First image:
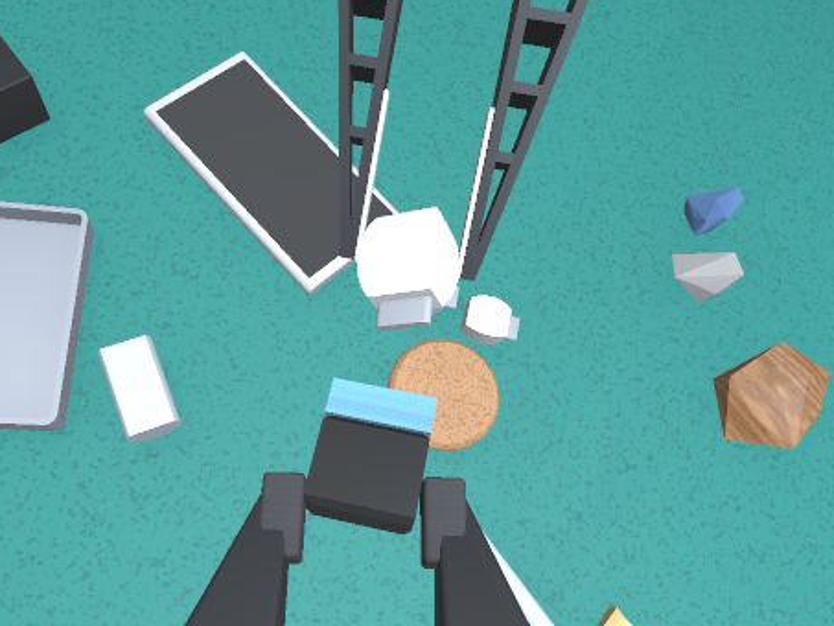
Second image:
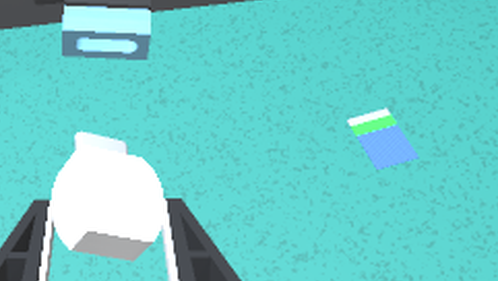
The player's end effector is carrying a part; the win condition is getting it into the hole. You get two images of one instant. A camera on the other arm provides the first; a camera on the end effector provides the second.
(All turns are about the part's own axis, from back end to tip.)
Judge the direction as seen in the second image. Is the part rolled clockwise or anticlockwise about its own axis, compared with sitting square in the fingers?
Clockwise
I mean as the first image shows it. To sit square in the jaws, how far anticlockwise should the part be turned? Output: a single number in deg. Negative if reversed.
-27.0
